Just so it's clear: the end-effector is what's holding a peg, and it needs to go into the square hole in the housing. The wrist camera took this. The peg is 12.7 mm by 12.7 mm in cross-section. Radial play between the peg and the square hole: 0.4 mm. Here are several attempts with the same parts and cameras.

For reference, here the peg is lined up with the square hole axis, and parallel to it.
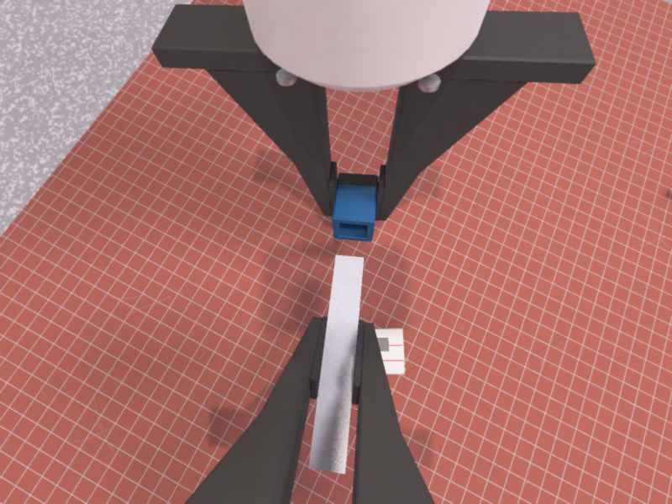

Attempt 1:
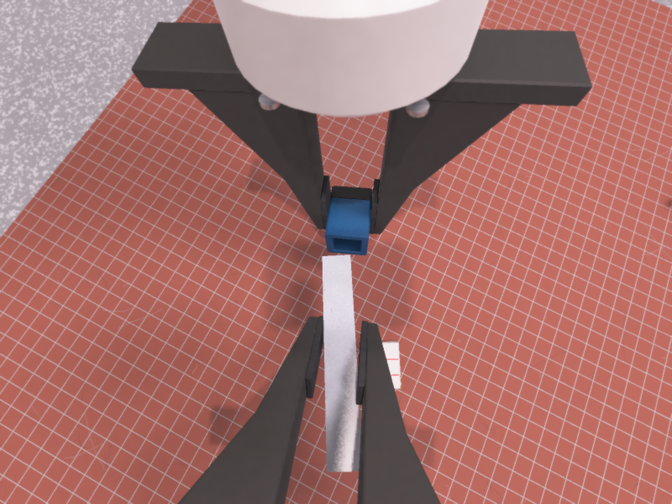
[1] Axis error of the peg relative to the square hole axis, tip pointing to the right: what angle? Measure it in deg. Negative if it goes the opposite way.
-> -9
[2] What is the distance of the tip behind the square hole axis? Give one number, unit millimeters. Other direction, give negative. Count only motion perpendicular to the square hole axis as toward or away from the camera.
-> -0.3

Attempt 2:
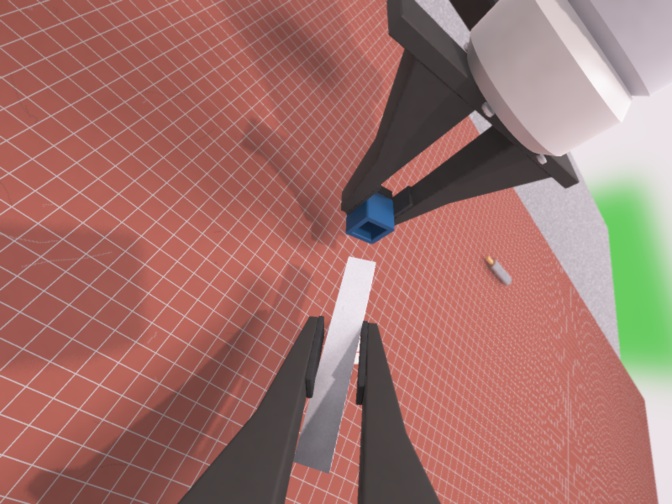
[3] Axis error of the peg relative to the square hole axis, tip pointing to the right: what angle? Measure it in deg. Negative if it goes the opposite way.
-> 12
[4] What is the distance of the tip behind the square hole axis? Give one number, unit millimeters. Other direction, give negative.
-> -12.1

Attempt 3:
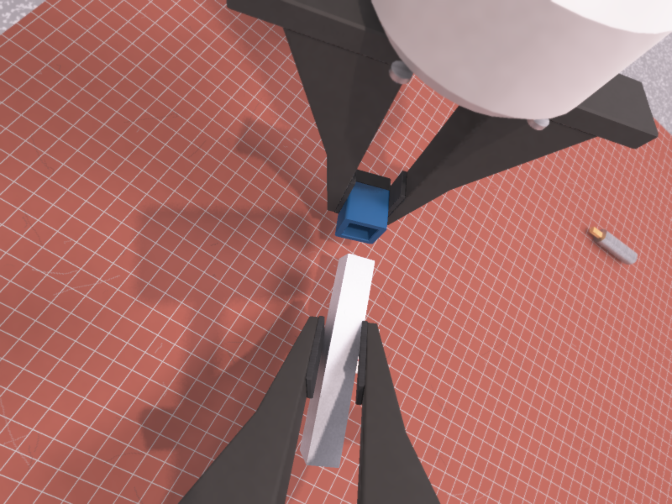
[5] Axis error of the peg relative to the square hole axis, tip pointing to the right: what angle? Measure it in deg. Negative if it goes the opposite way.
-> 4
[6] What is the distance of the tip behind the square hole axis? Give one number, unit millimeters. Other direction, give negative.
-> 0.2

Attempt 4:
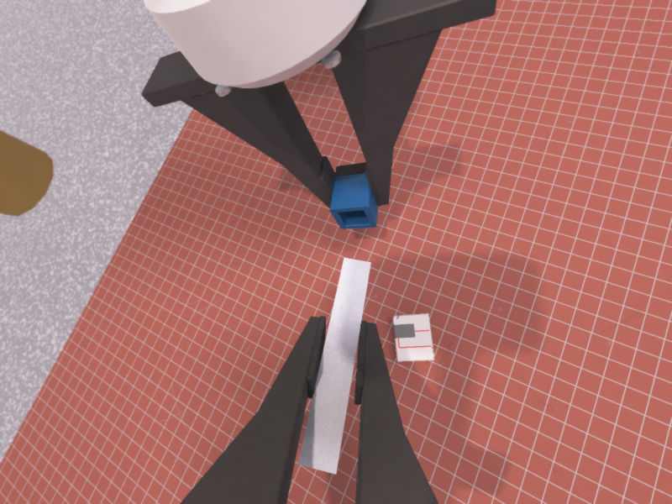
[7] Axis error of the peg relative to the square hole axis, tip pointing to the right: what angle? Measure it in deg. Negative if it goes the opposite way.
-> 5
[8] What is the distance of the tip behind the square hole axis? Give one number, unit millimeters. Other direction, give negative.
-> 2.6

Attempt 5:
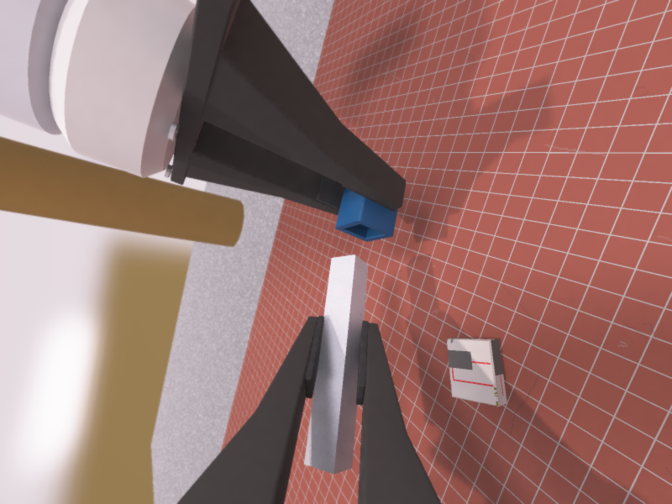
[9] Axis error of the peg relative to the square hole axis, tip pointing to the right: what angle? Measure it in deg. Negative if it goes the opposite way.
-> -6
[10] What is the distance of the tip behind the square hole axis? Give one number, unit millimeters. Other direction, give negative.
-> 6.2

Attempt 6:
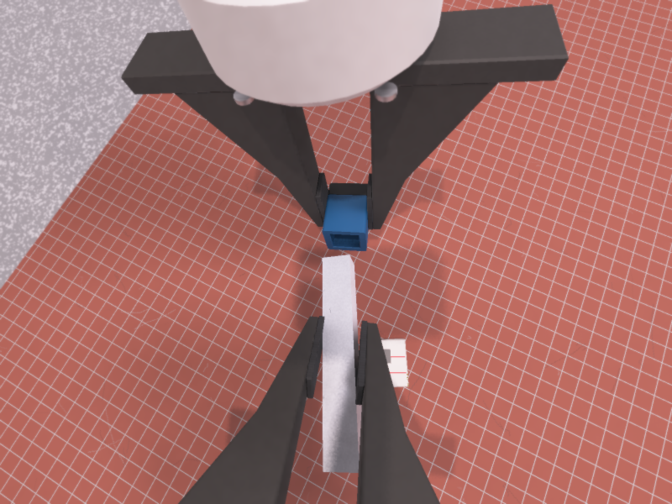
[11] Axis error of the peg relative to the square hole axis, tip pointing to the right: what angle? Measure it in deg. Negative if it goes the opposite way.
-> -8
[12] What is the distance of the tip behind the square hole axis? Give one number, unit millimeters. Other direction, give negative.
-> 1.2

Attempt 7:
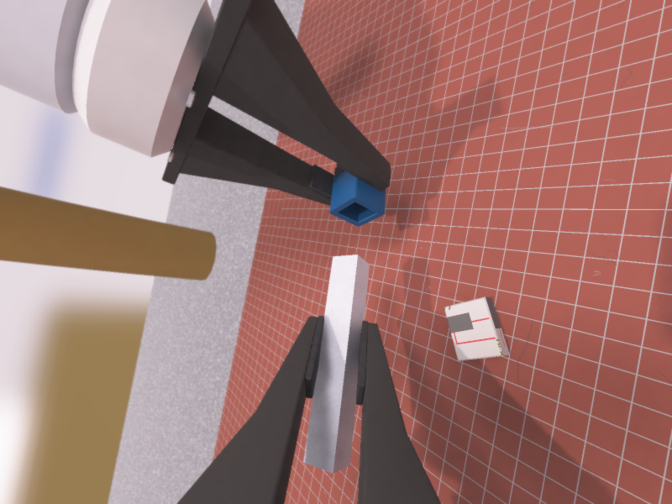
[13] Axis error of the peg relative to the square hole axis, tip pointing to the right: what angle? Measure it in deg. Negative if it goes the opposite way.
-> 2
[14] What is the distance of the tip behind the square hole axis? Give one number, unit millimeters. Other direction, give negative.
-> 1.5
